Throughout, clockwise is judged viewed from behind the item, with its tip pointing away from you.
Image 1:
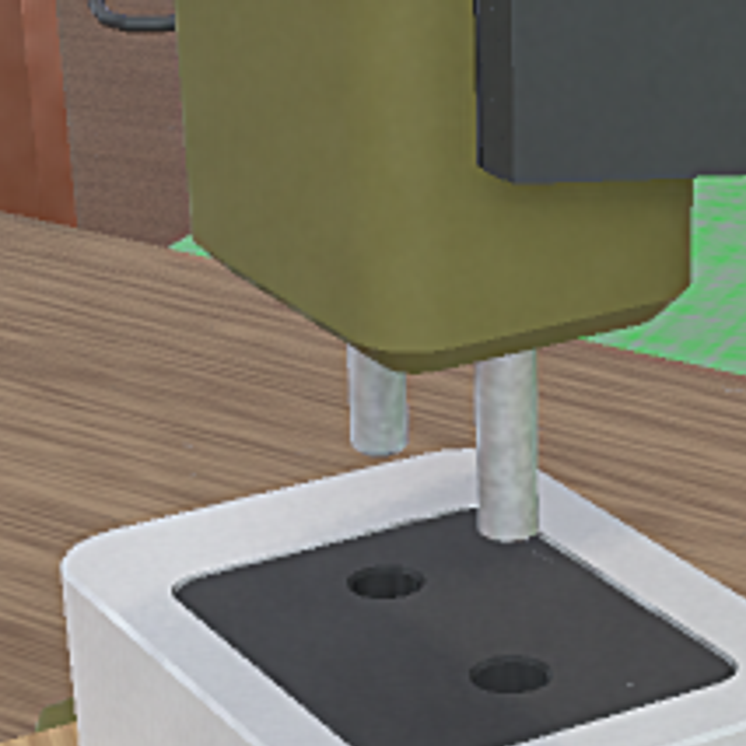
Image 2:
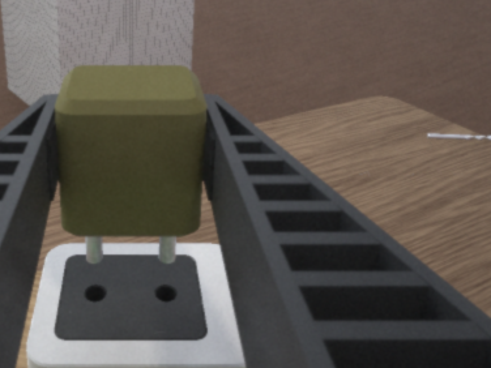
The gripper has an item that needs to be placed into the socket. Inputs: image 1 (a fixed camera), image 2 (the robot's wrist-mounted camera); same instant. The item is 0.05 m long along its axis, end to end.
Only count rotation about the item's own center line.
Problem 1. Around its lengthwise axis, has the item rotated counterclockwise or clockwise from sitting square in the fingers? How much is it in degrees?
0°
